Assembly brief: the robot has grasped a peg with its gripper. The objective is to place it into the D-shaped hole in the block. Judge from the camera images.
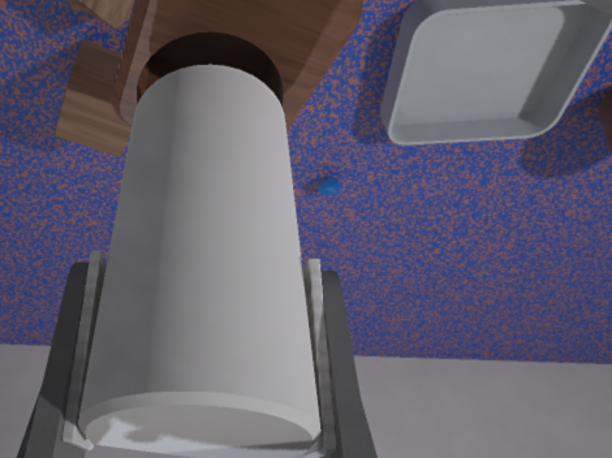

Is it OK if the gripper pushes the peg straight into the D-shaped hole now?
Yes. It's lined up and straight, so guide it straight in.

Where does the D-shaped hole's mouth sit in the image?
(209, 101)

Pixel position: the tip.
(208, 128)

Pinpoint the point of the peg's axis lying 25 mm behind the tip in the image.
(206, 209)

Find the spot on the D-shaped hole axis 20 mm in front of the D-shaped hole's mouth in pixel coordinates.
(207, 156)

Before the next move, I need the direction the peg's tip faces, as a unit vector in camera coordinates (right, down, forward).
[0.04, -0.79, 0.61]

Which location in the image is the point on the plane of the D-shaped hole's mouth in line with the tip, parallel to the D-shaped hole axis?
(209, 100)

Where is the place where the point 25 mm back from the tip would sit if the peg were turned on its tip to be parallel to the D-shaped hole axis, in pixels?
(206, 209)
